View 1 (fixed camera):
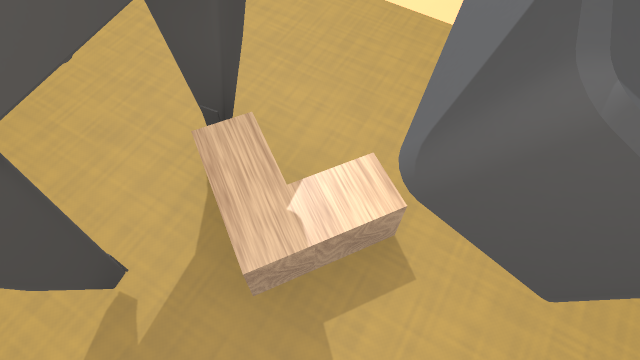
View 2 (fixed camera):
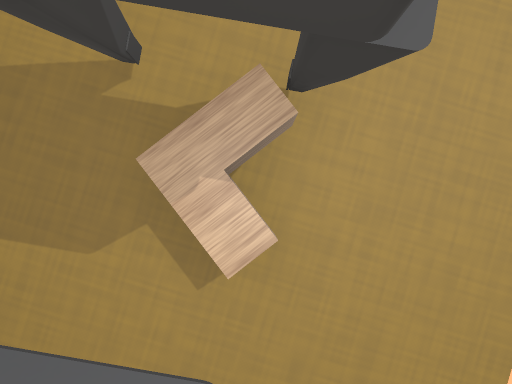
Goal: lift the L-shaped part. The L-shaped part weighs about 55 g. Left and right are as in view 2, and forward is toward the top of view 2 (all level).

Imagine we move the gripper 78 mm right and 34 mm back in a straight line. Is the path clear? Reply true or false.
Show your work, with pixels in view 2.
Path of the gripper's tip: (214, 68) to (369, 136)
Height above the table: 12 mm to 12 mm
After 48 mm, a finger hits the L-shaped part at (218, 96).
Answer: false
